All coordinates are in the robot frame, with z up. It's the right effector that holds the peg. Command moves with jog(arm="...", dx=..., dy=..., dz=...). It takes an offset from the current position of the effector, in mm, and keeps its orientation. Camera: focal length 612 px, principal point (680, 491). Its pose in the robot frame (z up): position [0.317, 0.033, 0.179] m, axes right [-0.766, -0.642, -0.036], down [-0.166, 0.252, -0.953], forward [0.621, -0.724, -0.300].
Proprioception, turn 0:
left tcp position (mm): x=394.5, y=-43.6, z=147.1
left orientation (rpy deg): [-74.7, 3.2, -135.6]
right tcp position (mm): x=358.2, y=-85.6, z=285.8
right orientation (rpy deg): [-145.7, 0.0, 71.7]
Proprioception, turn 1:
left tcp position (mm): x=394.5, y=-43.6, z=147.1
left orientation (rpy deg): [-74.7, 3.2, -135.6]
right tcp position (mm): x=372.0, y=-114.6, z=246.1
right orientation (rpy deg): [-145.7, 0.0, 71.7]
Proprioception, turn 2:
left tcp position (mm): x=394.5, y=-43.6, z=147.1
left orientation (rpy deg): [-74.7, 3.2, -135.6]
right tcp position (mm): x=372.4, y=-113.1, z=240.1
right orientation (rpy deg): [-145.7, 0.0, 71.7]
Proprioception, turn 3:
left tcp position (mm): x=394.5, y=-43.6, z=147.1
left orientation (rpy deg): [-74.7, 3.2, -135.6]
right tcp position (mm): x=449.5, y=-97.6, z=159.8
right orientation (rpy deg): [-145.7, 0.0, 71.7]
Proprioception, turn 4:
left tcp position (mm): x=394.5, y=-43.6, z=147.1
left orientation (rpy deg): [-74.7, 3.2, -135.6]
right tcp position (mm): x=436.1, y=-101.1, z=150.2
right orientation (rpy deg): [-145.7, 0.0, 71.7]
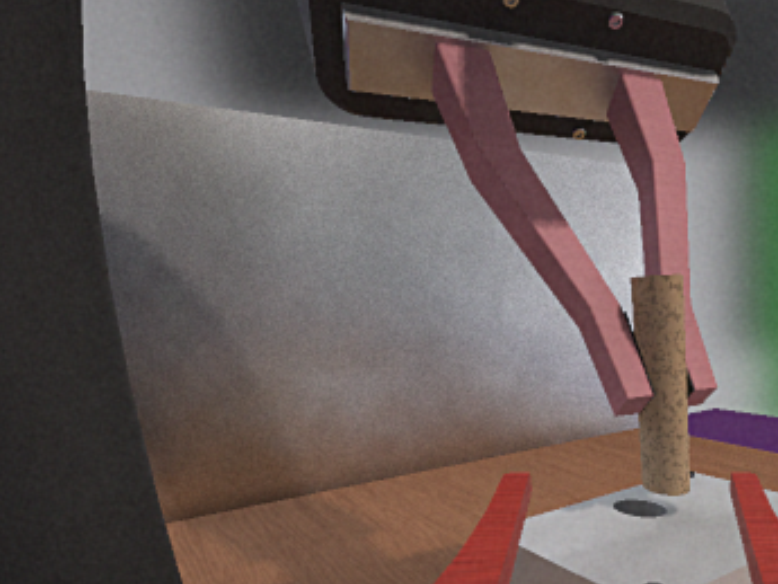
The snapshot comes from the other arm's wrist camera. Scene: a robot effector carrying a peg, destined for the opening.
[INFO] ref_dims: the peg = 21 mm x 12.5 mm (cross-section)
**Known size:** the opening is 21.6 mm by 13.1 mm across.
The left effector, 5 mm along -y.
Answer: jog(arm="left", dx=0.0, dy=-5.0, dz=0.0)
